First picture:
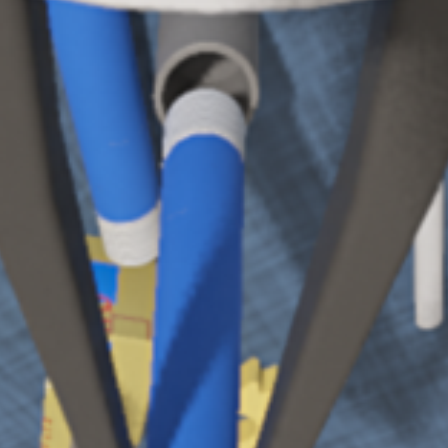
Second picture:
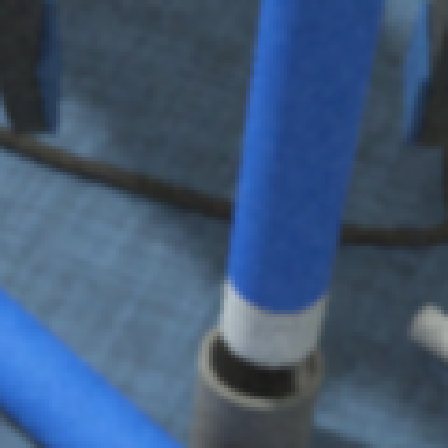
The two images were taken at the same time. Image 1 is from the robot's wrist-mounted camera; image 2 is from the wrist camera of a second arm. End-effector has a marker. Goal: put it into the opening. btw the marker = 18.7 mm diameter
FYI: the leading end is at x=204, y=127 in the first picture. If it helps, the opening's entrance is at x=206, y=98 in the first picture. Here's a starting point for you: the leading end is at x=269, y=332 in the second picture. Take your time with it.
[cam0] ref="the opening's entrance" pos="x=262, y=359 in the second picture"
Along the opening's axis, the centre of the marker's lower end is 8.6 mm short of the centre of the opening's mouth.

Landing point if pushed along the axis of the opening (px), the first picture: x=205, y=102
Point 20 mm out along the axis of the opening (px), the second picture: x=273, y=287
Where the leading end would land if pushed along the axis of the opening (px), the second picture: x=264, y=362
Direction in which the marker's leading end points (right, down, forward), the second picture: [-0.05, 0.61, 0.79]
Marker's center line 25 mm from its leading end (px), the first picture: x=202, y=203
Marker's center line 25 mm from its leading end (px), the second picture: x=285, y=237
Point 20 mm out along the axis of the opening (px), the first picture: x=203, y=157
